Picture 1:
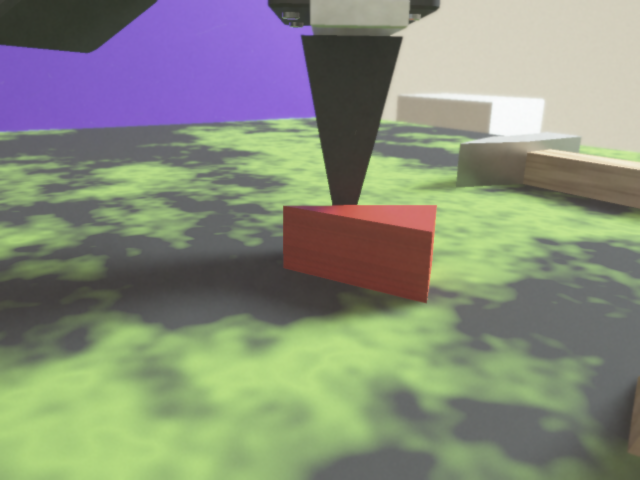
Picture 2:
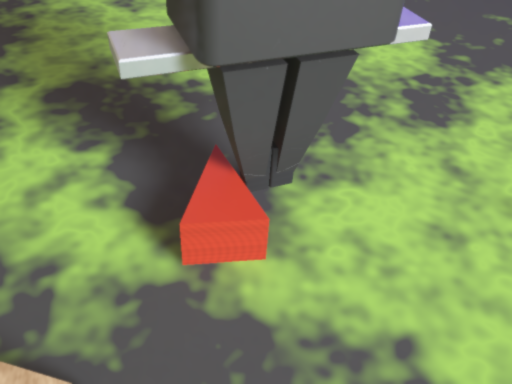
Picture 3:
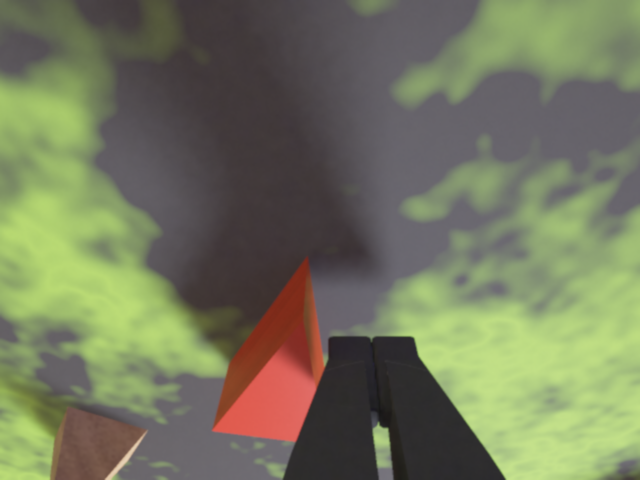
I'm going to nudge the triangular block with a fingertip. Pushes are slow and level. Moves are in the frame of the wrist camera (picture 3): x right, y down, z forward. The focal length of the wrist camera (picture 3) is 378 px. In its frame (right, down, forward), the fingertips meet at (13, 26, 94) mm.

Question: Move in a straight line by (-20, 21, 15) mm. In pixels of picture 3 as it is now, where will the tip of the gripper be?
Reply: (293, 402)

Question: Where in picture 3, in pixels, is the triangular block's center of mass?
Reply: (283, 369)

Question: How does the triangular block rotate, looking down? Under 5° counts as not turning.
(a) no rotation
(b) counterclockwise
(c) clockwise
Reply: c

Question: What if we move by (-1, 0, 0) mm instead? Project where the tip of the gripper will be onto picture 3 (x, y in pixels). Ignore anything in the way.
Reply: (364, 344)

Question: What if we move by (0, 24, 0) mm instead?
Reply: (369, 440)
